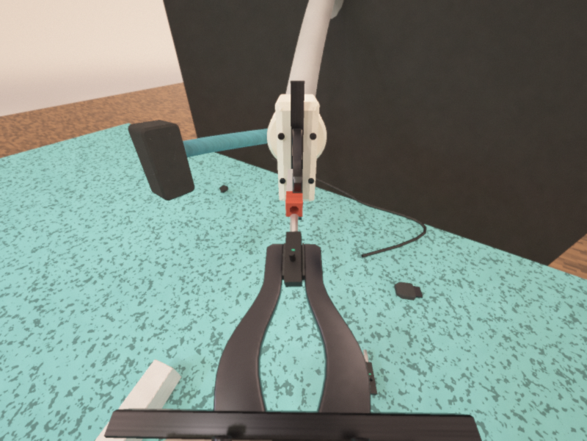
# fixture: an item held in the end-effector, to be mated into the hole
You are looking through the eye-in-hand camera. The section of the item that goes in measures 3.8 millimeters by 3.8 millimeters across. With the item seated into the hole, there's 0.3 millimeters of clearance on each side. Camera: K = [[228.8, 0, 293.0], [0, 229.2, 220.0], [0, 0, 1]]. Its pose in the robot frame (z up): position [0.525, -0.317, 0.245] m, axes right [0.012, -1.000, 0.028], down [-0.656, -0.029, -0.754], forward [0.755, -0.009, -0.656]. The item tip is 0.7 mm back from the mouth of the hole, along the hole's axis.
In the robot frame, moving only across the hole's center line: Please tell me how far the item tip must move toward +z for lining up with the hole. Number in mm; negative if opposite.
3.1
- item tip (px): [294, 216]
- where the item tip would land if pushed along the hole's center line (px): [294, 215]
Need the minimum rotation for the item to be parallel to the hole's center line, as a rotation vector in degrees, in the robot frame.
[0, 19, 0]
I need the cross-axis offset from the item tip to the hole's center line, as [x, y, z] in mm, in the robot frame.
[0.4, 0.2, 3.1]
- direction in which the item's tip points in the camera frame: [0.01, -0.79, 0.61]
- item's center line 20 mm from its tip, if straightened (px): [294, 242]
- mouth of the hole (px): [294, 210]
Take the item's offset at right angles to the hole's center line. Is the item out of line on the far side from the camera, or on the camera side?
On the far side from the camera, 3.1 mm.
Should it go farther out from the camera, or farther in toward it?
Farther in toward the camera, 3.1 mm.
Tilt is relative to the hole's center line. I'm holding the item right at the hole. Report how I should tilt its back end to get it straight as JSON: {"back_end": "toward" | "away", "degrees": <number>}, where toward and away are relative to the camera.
{"back_end": "toward", "degrees": 19}
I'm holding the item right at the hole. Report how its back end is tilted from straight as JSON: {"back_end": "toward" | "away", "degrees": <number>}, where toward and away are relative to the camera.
{"back_end": "away", "degrees": 19}
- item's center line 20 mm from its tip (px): [293, 251]
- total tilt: 19°
